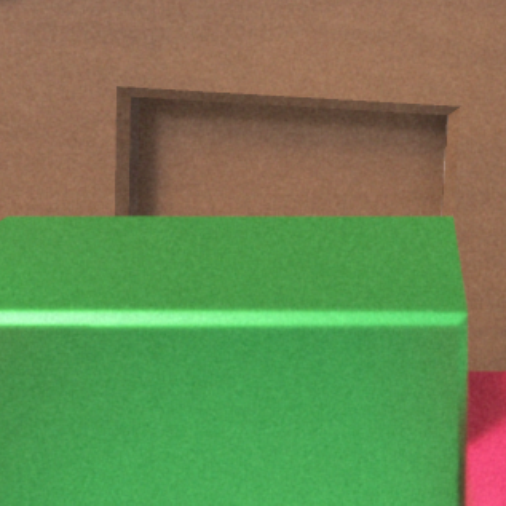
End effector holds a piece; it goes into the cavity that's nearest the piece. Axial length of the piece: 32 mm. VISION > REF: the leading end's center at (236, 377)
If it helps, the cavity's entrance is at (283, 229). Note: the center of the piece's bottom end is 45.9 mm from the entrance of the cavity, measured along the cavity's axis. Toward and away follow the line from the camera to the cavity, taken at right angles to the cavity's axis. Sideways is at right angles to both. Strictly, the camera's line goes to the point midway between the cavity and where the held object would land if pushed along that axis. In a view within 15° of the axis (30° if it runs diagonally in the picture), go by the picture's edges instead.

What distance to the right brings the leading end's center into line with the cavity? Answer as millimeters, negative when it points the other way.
-2.6
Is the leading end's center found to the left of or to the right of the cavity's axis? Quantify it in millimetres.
2.6 mm right
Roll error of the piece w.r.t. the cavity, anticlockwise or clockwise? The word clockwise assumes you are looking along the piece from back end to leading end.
anticlockwise
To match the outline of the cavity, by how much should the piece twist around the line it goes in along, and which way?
Clockwise, 3°.
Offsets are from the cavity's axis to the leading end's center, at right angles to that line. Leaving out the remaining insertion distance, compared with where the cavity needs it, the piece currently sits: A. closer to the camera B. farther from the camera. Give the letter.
B
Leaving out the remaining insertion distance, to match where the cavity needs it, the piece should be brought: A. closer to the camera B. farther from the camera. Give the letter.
A
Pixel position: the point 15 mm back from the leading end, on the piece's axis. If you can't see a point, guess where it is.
(208, 440)
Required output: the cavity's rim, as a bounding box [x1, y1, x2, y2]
[123, 98, 448, 355]
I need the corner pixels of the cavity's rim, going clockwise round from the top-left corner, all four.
(127, 98), (448, 116), (433, 355), (123, 337)
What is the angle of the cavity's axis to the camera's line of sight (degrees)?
16
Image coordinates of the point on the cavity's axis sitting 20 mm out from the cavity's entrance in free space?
(264, 266)
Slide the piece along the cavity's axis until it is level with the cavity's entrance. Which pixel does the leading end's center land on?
(287, 259)
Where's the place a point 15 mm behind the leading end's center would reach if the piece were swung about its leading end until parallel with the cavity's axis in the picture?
(208, 440)
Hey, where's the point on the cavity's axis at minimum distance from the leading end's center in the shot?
(230, 335)
